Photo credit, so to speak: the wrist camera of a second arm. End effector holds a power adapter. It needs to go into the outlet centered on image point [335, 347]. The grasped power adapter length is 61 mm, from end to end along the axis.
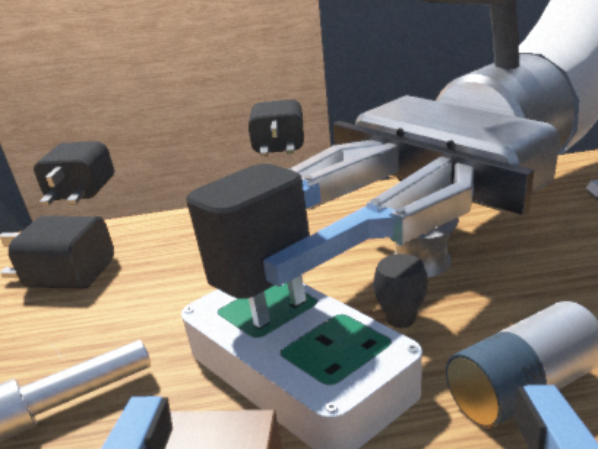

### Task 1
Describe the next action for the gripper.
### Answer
Move the power adapter 28.0 mm right and 31.8 mm closer to the camera. Then push it straight in.

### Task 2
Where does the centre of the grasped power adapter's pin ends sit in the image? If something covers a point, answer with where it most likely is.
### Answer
x=267, y=305

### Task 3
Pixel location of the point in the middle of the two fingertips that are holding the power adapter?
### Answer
x=238, y=256

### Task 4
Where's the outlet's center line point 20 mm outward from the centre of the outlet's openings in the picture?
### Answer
x=332, y=309

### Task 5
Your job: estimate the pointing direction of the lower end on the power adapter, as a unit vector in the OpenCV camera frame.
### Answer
[0.11, 0.82, 0.57]

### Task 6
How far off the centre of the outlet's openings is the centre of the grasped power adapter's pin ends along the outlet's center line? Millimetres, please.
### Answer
5.0 mm

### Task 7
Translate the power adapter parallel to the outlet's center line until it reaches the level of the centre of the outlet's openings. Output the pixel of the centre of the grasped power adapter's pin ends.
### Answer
x=269, y=314

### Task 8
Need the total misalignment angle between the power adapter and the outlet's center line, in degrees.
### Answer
2 degrees
